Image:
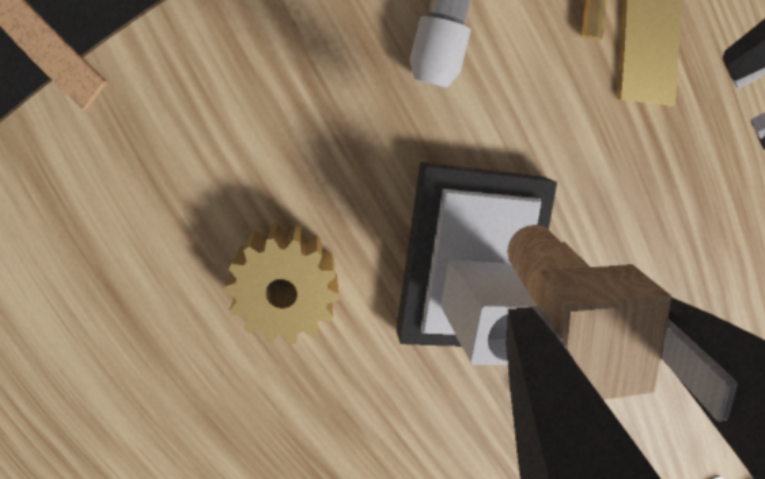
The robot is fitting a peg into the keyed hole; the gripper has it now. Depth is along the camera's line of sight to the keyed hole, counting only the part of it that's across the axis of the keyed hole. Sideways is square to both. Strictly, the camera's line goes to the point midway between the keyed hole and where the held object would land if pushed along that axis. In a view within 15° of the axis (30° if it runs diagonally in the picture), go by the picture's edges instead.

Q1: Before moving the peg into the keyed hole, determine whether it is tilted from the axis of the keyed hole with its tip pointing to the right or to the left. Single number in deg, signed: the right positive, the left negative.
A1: 5.5

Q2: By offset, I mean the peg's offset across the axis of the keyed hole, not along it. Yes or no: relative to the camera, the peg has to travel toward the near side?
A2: No

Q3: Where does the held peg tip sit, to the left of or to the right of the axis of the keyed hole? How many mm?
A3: 23 mm right

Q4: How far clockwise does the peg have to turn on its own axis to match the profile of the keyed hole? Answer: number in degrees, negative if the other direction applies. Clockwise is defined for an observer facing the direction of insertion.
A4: 8.6

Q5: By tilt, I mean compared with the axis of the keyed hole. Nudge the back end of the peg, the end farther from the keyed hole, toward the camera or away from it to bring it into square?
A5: Away from it

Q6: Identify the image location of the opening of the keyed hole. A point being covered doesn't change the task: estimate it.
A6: (514,336)

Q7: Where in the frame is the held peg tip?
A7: (532,249)

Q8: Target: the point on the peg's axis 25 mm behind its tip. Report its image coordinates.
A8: (554,277)

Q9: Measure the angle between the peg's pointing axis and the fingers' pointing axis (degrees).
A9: 0.0

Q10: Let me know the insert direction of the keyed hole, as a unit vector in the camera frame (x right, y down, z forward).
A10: [-0.16, -0.15, 0.98]

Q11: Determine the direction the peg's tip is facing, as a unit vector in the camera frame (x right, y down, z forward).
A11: [-0.03, -0.14, 0.99]

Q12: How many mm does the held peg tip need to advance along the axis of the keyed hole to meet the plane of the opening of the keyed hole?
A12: 2 mm

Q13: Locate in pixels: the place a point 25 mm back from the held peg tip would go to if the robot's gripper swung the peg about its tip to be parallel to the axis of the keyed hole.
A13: (566,277)

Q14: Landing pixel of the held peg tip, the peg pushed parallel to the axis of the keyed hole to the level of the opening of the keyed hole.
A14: (529,247)
